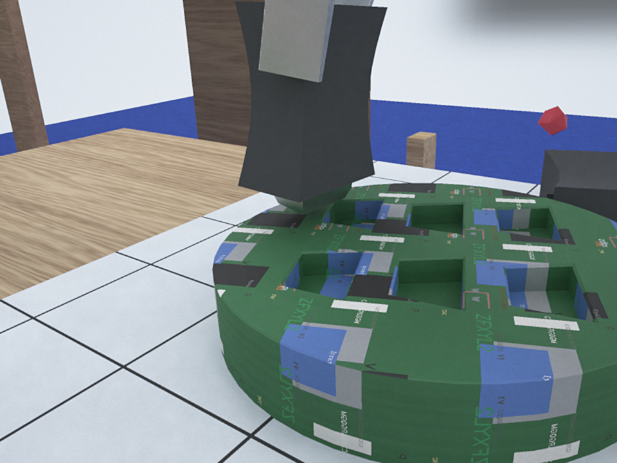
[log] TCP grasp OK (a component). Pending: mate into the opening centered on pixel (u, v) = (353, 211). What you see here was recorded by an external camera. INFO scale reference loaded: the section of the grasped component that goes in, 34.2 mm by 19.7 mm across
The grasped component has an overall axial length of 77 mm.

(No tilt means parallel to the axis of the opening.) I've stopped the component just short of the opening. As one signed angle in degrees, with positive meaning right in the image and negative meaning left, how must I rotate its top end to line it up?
-4°
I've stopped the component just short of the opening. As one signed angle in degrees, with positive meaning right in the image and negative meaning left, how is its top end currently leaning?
4°
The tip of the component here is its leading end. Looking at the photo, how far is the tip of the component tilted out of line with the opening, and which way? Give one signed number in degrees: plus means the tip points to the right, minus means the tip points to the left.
-4°
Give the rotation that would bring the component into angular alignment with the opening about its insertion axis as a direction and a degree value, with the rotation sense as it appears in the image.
anticlockwise 23 deg
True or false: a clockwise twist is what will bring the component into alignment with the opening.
False
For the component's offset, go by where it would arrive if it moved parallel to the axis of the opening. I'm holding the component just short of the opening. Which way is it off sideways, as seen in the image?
Left.
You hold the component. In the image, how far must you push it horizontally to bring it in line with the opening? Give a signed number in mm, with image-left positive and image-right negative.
-18 mm
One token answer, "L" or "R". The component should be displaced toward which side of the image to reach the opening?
R
